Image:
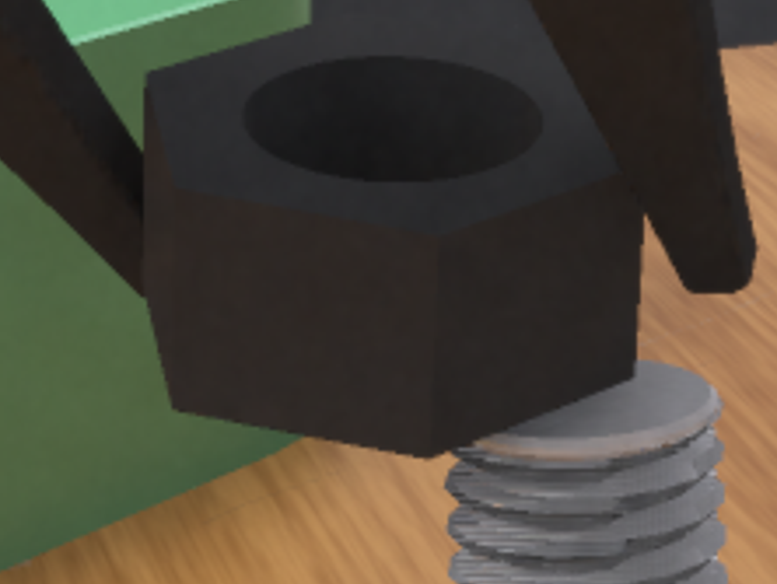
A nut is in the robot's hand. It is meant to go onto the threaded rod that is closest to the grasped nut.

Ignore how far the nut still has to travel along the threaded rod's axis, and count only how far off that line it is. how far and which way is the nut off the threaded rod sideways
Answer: 14 mm left
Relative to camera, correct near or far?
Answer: Near
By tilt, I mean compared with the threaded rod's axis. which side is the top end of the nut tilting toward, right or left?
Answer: right
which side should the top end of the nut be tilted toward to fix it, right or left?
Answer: left
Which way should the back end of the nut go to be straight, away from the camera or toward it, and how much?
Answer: Away from the camera, 11 degrees.
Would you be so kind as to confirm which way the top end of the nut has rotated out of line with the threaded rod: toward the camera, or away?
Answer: Toward
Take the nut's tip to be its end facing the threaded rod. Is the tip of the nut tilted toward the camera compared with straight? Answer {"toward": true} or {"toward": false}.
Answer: {"toward": false}
